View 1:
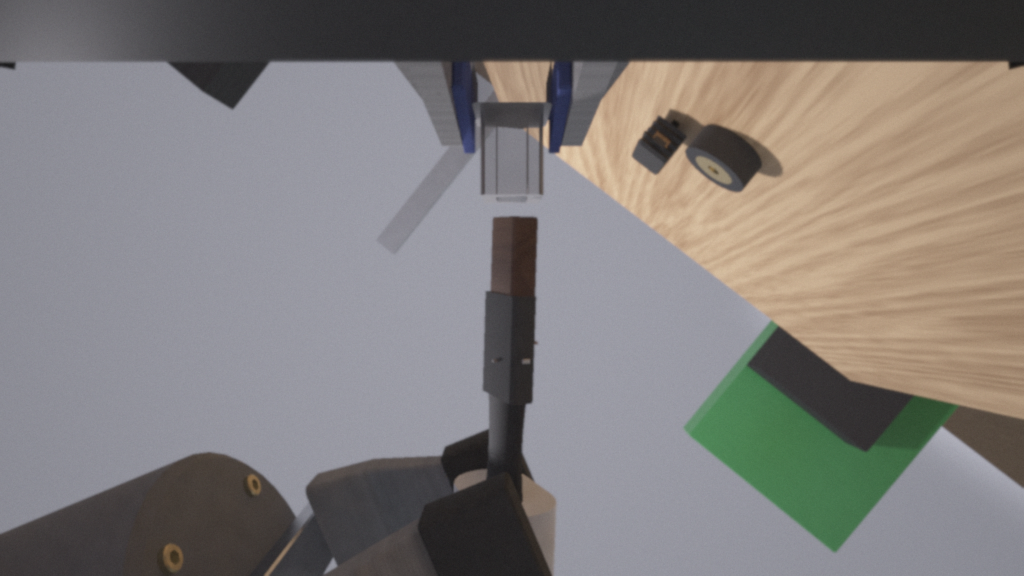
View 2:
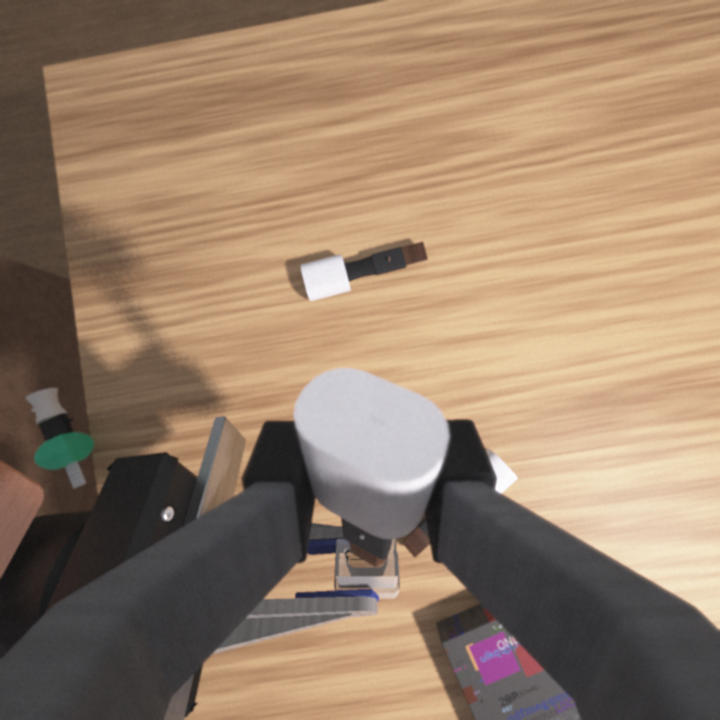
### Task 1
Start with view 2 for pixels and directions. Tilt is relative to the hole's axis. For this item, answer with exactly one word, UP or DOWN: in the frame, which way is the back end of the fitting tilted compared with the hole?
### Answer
DOWN
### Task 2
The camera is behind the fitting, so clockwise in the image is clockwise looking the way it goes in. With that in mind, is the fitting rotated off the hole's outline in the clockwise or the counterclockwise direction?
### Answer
It's rotated off in the clockwise direction.
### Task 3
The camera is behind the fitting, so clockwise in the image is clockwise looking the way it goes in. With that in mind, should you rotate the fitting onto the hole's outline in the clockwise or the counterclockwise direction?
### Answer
Rotate it in the counterclockwise direction.
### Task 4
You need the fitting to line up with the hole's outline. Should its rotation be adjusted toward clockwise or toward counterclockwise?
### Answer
It should be adjusted toward counterclockwise.
